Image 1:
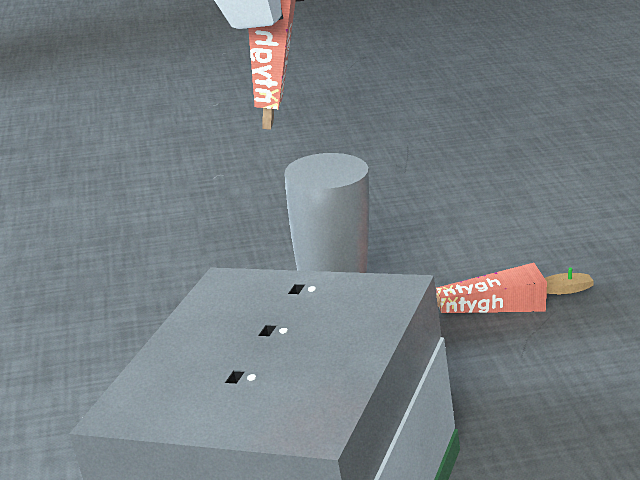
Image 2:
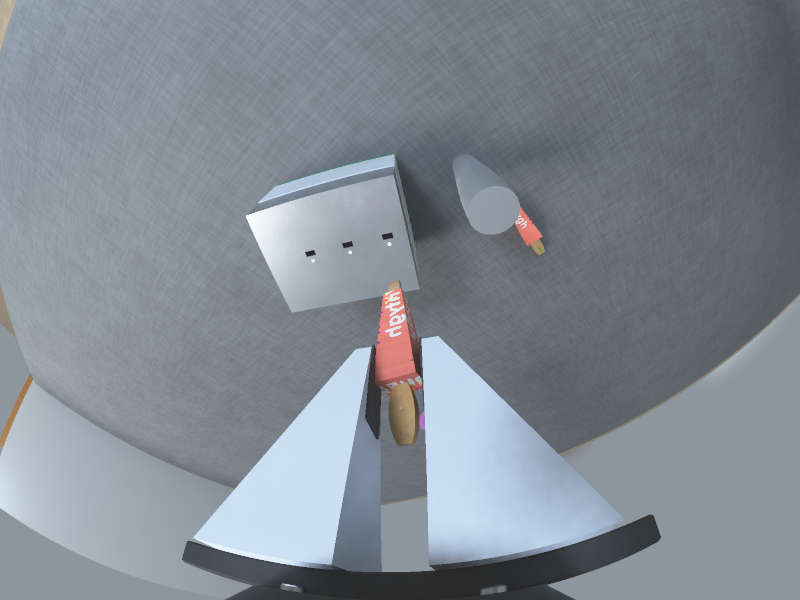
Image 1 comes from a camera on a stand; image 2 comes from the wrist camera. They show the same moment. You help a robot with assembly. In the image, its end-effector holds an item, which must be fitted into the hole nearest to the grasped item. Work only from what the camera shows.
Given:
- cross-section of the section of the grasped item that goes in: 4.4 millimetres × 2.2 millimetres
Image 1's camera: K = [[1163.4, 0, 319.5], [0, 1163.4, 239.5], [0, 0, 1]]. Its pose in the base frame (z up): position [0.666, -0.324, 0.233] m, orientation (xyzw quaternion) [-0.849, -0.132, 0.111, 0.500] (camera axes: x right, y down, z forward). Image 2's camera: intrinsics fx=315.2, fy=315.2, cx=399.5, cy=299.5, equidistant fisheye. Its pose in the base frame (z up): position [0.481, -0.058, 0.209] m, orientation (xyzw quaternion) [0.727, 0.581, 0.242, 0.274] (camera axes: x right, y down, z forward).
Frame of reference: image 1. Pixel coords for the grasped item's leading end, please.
[268, 125]
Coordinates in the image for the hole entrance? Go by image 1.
[296, 288]
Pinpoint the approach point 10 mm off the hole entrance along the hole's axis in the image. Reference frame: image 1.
[290, 256]
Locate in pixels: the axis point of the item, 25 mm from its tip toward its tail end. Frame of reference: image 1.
[270, 32]
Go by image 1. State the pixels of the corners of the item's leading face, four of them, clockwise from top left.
[265, 121], [273, 122], [270, 129], [262, 129]
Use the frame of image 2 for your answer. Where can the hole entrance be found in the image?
[387, 236]
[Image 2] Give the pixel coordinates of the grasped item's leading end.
[394, 283]
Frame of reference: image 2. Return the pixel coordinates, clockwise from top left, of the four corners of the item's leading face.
[388, 283], [398, 279], [401, 282], [390, 286]
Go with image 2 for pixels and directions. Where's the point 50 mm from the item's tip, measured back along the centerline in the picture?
[403, 410]
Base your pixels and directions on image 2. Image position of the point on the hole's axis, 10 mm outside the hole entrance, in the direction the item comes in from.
[387, 245]
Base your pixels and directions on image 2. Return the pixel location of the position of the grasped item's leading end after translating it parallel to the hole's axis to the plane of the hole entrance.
[394, 232]
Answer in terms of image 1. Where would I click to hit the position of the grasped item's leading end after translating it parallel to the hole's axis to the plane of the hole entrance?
[296, 281]
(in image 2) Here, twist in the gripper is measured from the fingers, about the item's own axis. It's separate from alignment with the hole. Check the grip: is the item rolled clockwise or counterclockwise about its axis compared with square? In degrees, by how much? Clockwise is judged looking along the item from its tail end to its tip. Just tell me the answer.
counterclockwise, 13°
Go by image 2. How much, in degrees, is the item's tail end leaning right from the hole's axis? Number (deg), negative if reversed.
3
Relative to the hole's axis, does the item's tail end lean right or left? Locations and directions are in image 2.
right
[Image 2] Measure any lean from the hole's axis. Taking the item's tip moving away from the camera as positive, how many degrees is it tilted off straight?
-12°
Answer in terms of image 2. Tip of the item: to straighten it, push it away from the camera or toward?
Away
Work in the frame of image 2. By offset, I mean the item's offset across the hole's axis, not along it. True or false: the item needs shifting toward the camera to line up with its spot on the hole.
False
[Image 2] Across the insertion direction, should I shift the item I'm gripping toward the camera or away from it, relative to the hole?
I should shift it away from the camera.
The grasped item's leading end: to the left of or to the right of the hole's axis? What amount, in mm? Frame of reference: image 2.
right, 4 mm
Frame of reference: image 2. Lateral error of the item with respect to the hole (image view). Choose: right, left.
Right
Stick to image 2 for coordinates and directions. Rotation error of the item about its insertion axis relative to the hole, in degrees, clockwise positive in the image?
-13
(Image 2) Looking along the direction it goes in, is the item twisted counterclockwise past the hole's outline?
Yes.
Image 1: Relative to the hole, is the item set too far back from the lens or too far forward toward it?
Too far back from the lens, 4 mm.
